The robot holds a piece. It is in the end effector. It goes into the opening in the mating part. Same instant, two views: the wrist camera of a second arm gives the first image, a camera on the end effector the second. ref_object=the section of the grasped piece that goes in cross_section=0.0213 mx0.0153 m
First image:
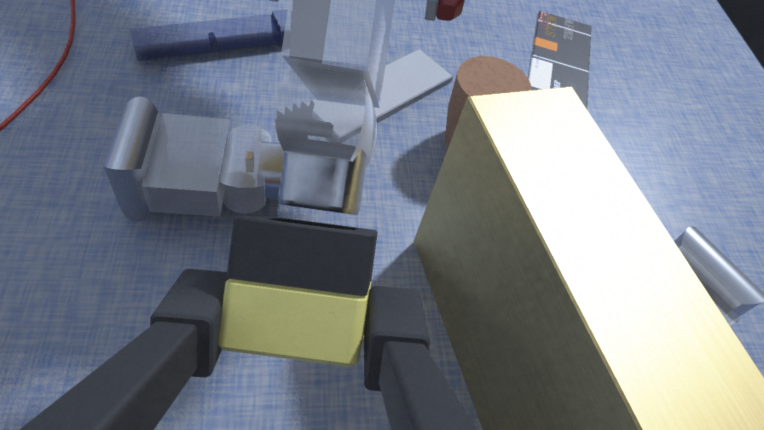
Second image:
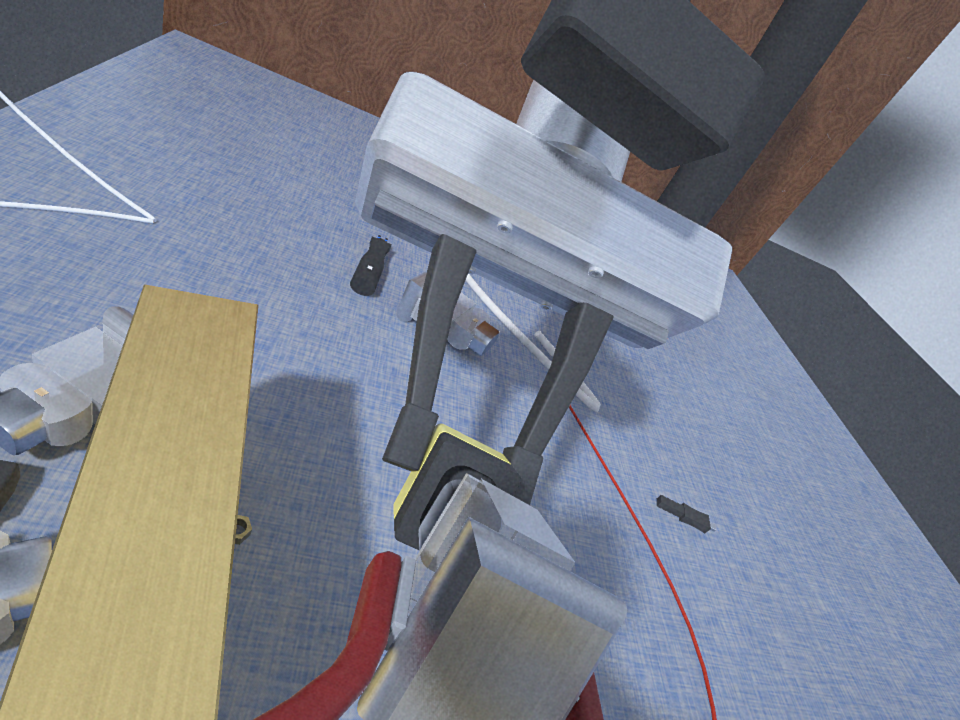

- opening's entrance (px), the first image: (314, 224)
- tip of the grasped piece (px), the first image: (320, 210)
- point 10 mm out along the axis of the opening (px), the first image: (321, 175)
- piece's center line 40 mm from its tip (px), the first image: (346, 21)
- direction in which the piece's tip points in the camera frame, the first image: [-0.14, 0.99, -0.01]
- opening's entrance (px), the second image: (459, 507)
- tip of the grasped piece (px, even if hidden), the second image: (455, 518)
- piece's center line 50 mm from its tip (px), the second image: (486, 623)
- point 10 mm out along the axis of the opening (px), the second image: (464, 521)
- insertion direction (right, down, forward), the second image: [-0.16, -0.09, 0.98]
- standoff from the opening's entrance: 3.0 mm
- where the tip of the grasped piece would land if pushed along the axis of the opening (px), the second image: (453, 514)
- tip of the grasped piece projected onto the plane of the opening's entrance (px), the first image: (318, 224)

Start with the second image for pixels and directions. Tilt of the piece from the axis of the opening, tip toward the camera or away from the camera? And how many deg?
0°

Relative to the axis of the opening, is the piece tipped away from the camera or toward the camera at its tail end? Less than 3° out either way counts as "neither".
neither

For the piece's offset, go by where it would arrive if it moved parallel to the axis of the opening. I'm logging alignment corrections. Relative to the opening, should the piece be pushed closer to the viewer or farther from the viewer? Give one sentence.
It should be pushed closer to the viewer.

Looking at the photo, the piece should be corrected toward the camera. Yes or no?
Yes

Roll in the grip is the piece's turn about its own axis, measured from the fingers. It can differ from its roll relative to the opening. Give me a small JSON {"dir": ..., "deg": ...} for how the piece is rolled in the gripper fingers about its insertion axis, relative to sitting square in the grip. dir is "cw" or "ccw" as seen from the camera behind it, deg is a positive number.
{"dir": "cw", "deg": 3}

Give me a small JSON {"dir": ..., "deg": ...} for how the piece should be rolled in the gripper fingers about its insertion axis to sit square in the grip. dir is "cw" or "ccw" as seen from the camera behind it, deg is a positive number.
{"dir": "ccw", "deg": 3}

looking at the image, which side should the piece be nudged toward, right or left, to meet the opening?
right

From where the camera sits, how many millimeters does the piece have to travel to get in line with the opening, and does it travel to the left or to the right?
2.0 mm, to the right
